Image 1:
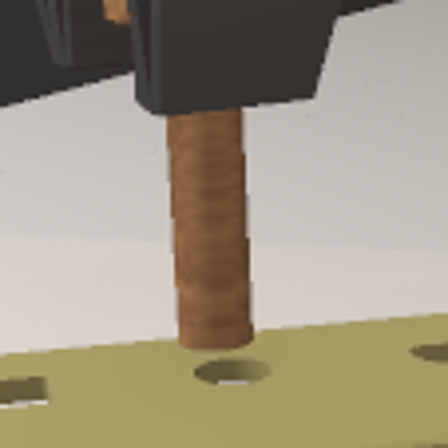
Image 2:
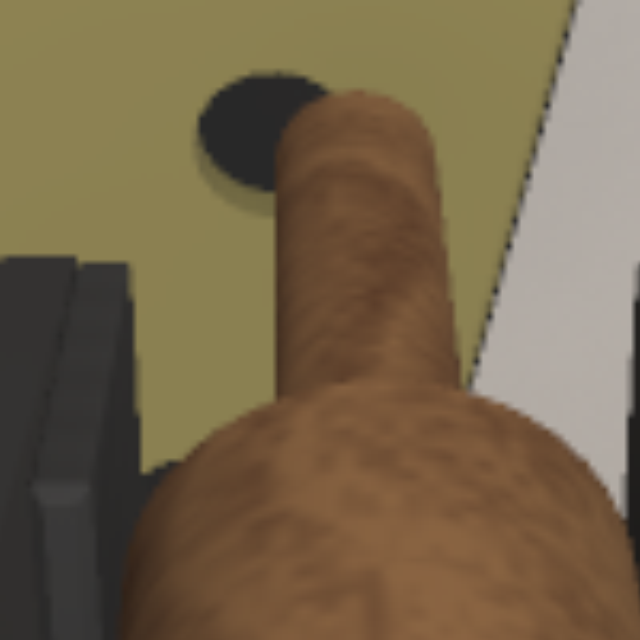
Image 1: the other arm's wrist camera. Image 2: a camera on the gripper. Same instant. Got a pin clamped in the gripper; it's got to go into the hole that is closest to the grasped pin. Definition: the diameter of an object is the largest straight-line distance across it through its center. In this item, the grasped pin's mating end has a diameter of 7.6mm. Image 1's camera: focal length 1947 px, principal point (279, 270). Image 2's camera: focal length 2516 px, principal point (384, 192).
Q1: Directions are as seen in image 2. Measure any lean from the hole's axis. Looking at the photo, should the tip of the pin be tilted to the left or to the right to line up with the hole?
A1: To the right.
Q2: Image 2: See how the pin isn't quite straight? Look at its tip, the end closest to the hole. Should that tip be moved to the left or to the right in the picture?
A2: Right
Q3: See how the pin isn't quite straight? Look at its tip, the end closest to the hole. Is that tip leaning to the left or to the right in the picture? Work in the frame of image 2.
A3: Left
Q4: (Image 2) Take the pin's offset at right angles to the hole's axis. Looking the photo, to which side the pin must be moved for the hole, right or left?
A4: Left
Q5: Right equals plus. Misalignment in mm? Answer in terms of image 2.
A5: 3.9 mm
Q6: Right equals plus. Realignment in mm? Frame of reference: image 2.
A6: -3.9 mm
